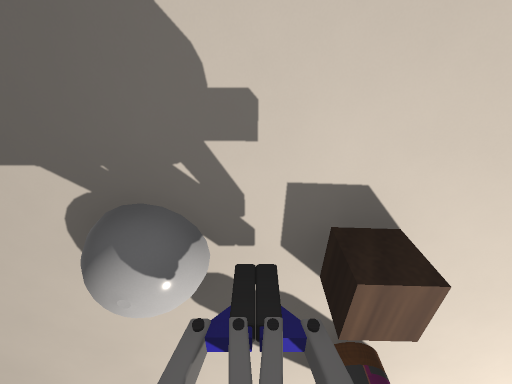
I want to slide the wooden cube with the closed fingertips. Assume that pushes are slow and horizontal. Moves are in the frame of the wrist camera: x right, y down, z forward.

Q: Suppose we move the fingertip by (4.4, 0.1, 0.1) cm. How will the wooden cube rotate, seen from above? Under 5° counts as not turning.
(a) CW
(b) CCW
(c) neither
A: c

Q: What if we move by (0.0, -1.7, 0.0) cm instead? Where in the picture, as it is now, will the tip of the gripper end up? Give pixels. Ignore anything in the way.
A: (255, 238)
